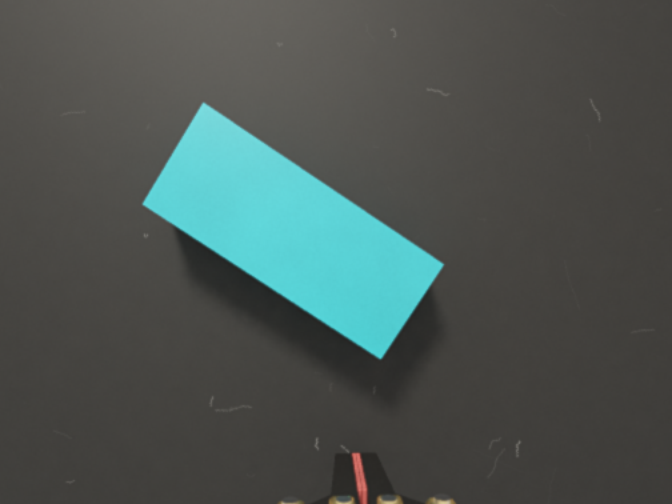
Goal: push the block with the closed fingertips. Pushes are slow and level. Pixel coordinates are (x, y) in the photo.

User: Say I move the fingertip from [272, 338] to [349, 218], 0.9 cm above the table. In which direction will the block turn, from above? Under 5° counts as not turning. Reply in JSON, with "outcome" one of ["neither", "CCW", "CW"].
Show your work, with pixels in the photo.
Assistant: In the photo, it goes mostly up.
The center of mass is at [297, 239].
The push's line passes right of the center of mass.
Pushing up, right of the center of mass, turns it counterclockwise.
Answer: {"outcome": "CCW"}
